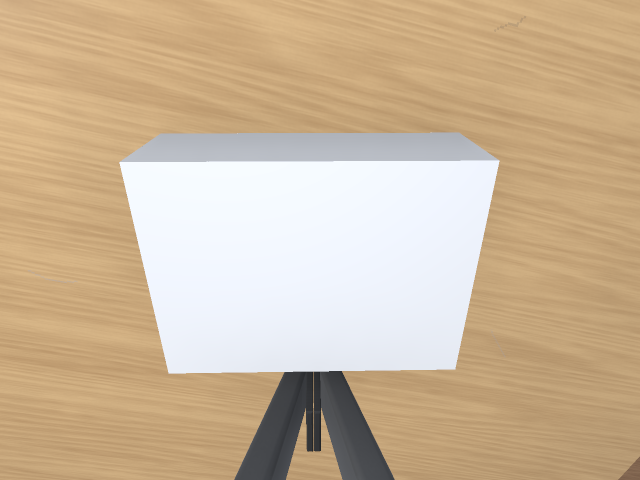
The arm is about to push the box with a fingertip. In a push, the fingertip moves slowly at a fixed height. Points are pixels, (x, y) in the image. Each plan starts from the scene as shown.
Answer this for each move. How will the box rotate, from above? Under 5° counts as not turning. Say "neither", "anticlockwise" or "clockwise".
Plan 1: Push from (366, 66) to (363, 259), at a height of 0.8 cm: clockwise
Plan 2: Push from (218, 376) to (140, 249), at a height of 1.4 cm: clockwise
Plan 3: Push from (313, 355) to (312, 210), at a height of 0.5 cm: neither
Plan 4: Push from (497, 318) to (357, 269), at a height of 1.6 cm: neither
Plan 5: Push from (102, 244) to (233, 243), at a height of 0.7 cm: neither
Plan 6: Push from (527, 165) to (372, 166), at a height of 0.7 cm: anticlockwise
